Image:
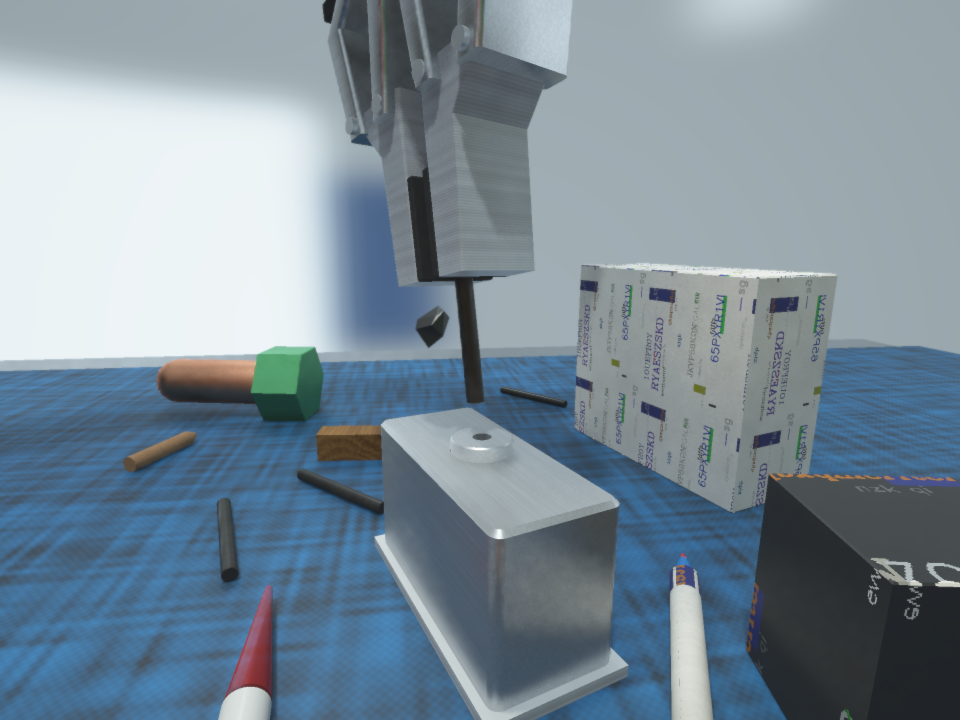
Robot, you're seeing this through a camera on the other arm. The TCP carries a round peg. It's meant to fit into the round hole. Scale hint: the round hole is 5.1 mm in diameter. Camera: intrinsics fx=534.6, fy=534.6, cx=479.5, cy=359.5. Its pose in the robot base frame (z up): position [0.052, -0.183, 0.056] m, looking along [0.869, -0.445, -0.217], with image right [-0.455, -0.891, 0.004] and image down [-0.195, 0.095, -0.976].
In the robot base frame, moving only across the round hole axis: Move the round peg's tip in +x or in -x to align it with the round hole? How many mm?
-x, 1.0 mm
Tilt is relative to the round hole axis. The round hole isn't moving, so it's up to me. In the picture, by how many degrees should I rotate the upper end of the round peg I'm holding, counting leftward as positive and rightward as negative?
-5.9°
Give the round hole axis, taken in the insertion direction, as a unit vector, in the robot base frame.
[0.00, 0.00, -1.00]
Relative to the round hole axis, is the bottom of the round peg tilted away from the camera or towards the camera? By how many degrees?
Towards, 9.6°
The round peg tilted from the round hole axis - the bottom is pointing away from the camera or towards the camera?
Towards
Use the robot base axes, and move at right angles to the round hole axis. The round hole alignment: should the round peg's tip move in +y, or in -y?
-y
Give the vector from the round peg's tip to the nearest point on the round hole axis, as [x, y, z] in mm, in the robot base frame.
[-1.0, -1.3, 0.0]
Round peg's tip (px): (475,402)
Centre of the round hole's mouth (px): (481,436)
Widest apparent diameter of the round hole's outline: 19 px
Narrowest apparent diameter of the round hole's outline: 7 px
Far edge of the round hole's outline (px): (481,433)
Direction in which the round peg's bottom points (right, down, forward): [0.10, 0.99, 0.05]
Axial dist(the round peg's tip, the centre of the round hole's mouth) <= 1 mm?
No
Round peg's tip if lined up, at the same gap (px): (482,402)
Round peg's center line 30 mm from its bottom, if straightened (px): (476,287)
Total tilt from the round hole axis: 11.3°
